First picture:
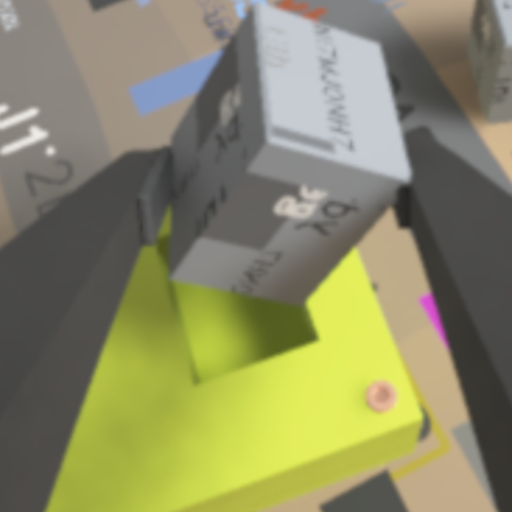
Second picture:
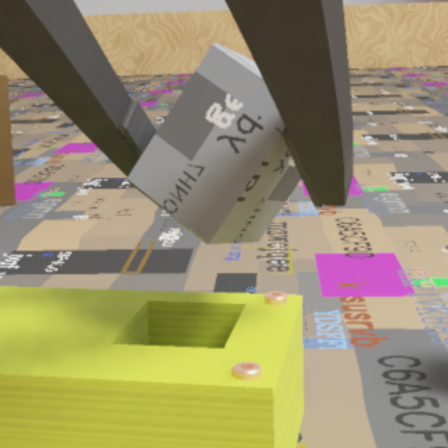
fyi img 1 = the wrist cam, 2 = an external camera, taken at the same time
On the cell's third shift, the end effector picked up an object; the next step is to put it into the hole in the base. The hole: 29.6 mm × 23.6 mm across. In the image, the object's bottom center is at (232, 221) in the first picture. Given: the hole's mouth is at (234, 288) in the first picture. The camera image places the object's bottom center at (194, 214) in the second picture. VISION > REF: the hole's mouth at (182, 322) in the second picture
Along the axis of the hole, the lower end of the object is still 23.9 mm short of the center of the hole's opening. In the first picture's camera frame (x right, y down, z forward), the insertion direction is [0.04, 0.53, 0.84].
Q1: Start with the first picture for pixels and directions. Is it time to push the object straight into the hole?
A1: No. Swing the object's rear end 34° left and 5° to the near side, pivoting on its bottom. Twist it 16° counterclockwise, as seen from its rear end. Move the object 3.1 mm left and 1.7 mm to the near side. Then push it straight in.
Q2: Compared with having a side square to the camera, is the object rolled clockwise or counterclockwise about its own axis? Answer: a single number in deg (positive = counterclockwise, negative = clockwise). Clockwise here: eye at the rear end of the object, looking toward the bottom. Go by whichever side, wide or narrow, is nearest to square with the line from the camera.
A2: 30
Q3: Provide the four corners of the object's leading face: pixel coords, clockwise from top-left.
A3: (172, 144), (282, 173), (297, 303), (172, 278)
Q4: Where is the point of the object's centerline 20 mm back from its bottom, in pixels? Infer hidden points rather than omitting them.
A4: (288, 144)
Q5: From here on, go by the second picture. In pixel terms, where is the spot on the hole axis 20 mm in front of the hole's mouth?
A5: (179, 233)
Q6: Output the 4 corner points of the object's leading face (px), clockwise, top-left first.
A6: (129, 183), (183, 188), (253, 242), (206, 244)
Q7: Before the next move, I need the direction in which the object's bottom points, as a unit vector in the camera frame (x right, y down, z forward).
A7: [-0.53, 0.82, 0.20]
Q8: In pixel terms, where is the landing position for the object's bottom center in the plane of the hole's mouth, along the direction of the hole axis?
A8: (197, 320)
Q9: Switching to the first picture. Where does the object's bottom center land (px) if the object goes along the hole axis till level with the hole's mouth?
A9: (247, 274)
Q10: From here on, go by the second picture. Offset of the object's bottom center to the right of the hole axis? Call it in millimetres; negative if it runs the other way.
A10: 3.4
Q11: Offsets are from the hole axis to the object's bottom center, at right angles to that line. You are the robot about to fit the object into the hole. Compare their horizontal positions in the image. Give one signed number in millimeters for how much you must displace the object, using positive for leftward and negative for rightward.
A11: +3.4 mm
